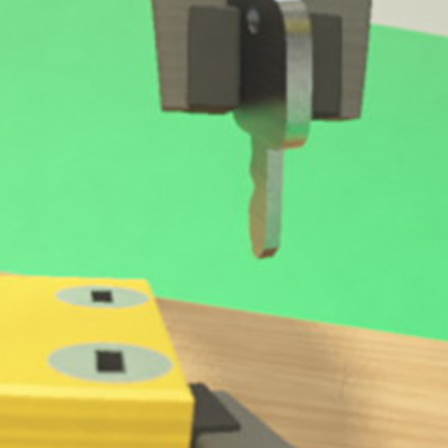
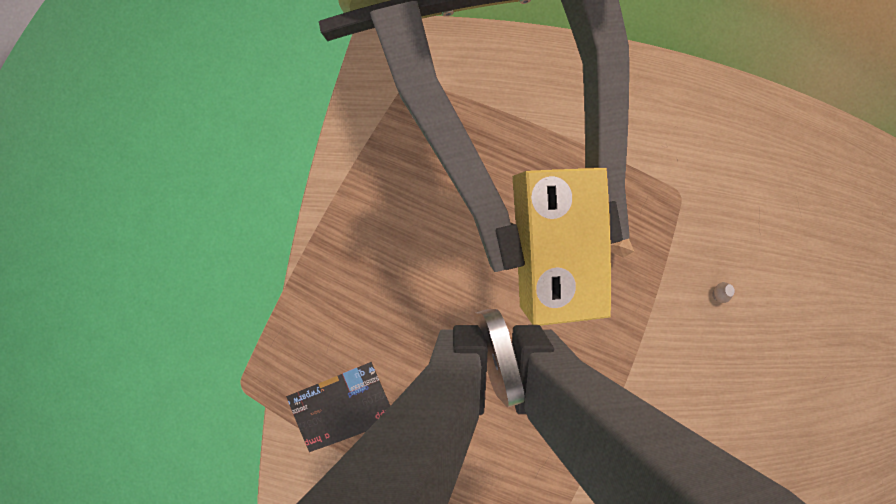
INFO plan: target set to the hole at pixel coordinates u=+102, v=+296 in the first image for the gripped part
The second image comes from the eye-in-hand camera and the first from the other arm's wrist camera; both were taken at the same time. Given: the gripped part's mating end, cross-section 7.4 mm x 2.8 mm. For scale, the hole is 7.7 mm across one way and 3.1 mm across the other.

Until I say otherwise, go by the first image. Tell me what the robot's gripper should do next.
Swing the gripped part's back end 3 degrees right and 15 degrees to the far side, pivoting on its tip. Twist it 10 degrees clockwise, as seen from its back end. Shift the gripped part 24.1 mm left and 19.1 mm to the near side. Then push it straight in.
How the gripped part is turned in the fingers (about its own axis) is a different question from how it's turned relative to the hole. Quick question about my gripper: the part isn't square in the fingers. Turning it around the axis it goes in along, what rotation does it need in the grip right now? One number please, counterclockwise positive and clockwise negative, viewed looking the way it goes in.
-16°
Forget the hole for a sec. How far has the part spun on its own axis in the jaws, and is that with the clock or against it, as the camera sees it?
16 degrees against the clock
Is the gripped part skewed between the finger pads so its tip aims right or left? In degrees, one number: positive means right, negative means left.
4
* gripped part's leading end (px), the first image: (262, 255)
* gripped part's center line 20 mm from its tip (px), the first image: (266, 136)
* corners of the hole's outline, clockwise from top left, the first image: (90, 290), (111, 290), (114, 303), (91, 302)
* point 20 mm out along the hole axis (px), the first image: (106, 154)
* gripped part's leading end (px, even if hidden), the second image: (478, 344)
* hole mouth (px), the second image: (556, 288)
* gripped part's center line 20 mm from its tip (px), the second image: (489, 351)
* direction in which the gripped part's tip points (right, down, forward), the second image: [-0.08, 0.13, 0.99]
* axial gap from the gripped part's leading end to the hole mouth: 3.8 mm
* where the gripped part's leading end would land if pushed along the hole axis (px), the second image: (477, 340)
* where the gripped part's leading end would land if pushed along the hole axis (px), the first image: (260, 278)
